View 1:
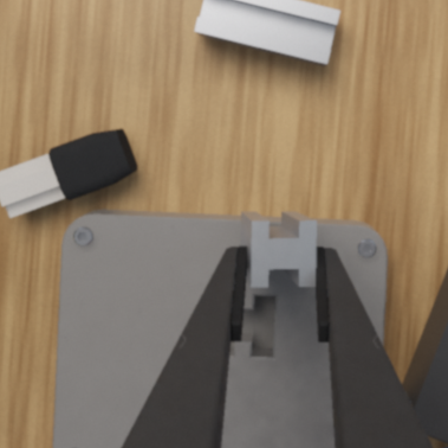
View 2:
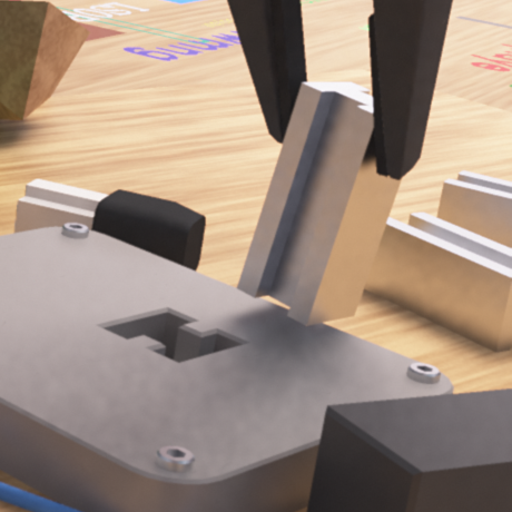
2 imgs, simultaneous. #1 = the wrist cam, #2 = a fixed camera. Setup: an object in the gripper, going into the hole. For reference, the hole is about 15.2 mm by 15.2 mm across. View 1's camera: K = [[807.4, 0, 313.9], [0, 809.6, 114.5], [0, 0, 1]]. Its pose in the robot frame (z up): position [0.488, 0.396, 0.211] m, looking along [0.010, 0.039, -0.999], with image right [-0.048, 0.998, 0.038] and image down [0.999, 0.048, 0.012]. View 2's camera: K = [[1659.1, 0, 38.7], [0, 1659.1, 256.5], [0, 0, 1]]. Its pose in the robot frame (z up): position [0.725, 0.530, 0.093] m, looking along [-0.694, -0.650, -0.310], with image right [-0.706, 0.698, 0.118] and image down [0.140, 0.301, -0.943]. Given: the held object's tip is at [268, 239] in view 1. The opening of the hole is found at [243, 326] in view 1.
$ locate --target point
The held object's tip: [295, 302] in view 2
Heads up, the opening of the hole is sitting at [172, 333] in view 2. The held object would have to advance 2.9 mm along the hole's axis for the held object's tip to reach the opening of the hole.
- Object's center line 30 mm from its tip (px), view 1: [282, 252]
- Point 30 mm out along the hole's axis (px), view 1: [236, 364]
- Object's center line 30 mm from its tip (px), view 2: [356, 119]
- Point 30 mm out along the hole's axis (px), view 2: [203, 136]
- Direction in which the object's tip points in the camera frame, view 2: [-0.25, 0.91, 0.33]
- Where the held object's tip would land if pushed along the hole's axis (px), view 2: [292, 319]
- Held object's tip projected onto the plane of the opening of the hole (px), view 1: [268, 237]

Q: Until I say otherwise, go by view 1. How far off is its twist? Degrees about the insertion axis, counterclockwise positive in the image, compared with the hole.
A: +2

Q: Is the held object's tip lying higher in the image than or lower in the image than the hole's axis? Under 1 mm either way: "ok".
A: Higher

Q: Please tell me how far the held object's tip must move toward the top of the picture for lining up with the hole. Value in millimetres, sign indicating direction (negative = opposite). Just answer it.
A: -22.2

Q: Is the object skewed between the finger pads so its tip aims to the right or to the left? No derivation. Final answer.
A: Left

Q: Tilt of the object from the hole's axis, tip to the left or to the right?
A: Left

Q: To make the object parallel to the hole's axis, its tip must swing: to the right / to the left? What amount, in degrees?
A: Right, 7°

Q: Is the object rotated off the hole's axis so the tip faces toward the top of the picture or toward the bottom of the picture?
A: Down

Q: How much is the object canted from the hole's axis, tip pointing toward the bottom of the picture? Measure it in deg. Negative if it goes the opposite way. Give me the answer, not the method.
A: 4
